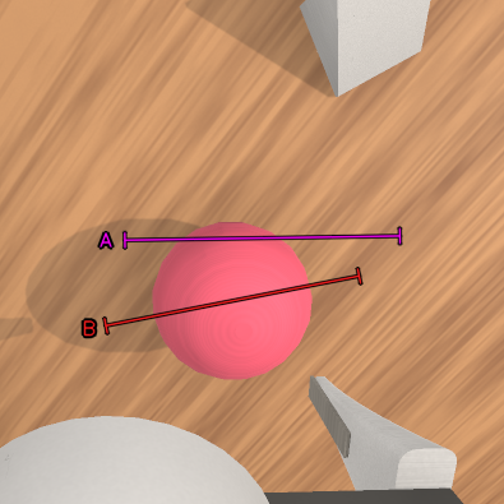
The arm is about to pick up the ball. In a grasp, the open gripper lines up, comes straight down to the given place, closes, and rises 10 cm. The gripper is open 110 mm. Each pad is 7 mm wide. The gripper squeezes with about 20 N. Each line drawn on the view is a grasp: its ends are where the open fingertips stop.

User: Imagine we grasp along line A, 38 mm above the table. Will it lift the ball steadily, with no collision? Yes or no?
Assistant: No
